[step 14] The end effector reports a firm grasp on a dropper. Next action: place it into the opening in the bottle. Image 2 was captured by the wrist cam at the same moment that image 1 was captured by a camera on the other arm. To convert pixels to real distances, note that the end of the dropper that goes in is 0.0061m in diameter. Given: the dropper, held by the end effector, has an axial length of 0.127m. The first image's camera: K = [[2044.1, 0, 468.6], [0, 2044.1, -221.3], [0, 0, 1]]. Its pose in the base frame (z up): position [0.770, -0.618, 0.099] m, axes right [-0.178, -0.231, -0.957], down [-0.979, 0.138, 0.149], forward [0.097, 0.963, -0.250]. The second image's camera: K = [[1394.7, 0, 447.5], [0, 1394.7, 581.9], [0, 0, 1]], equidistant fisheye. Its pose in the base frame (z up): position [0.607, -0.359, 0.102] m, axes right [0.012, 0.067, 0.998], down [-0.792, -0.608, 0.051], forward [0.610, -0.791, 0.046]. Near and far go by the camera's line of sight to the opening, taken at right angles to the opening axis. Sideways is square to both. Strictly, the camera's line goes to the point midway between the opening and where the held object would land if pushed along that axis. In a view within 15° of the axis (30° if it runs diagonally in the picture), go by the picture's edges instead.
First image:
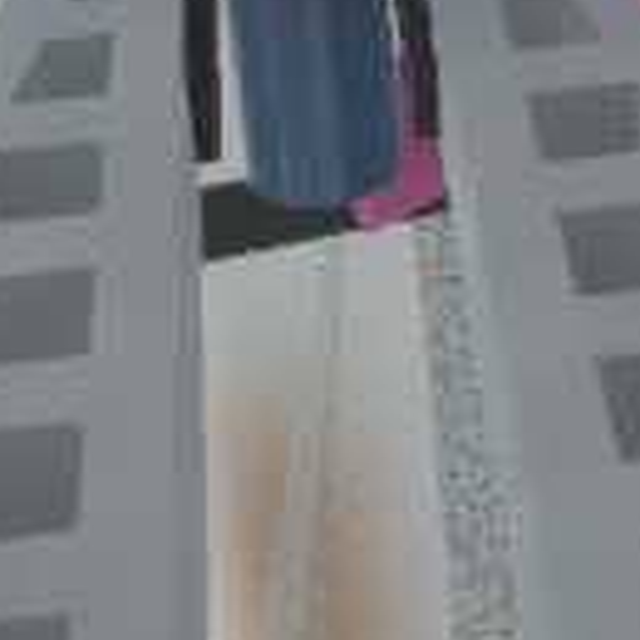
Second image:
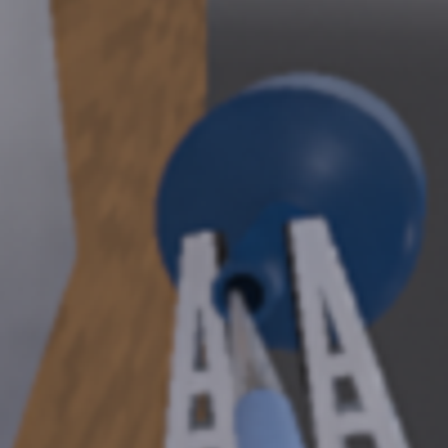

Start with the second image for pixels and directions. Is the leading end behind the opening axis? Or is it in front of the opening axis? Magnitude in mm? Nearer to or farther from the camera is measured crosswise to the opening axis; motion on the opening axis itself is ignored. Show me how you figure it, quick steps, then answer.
The second image: leading end at (234, 296), opening at (242, 294)
The first image: leading end at (334, 247), opening at (325, 163)
Let g be the gap along the axis, d the offset away from the second image's camera, and s the offset to the right in the second image
s ≈ -0.9 mm
In the second image it looks 0.7 mm out along the axis: 0.27 g + 0.96 d + 0.01 s = 0.7
In the first image it looks 5.3 mm out along the axis: 0.86 g + 0.4 d + 0.32 s = 5.3
Solving: g = 7.1 mm, d = -1.3 mm
So: In front, 1.3 mm
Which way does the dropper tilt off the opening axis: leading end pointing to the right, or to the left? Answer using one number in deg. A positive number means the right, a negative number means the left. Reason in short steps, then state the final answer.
Leading end at (234, 296)
50 mm back along its center line: (260, 411)
If it were straight, that would be at (167, 406)
The difference has a component of 82.2 px to the right
At about 9.35 px/mm, that's 82.2 / 9.35 = 8.8 mm
Its rear end leans asin(8.8 / 50) = 10° that way, so its leading end points to the left
So: -10
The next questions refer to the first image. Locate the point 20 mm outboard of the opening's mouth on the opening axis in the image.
(355, 428)
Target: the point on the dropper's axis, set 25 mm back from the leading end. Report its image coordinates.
(298, 574)
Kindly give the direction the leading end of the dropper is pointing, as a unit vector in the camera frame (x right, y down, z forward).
[0.12, -0.95, -0.30]
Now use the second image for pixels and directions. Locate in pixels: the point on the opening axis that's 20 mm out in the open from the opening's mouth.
(221, 330)
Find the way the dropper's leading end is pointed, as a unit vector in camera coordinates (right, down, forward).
[-0.20, -0.44, 0.88]
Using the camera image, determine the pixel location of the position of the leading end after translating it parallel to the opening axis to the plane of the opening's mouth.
(241, 284)
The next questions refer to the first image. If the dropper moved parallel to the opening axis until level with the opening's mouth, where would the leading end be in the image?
(323, 151)
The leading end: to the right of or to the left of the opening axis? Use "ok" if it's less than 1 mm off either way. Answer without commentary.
ok
